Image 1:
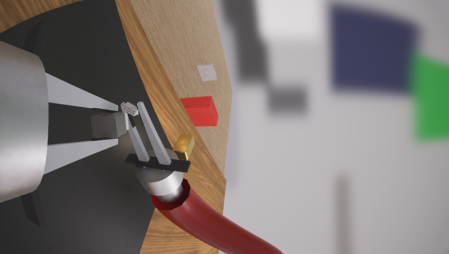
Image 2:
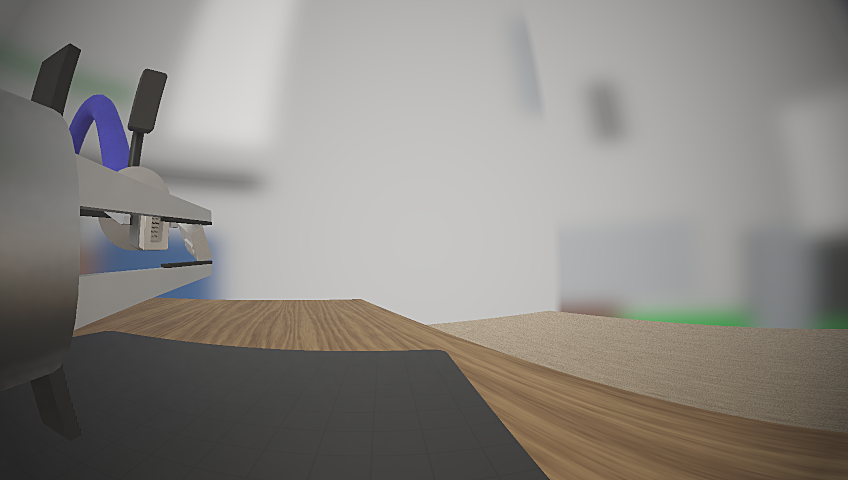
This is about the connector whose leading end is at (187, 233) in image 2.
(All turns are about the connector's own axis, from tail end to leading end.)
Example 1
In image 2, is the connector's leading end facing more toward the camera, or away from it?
Away
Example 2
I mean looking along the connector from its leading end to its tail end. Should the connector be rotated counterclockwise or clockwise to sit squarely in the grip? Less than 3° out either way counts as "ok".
Counterclockwise
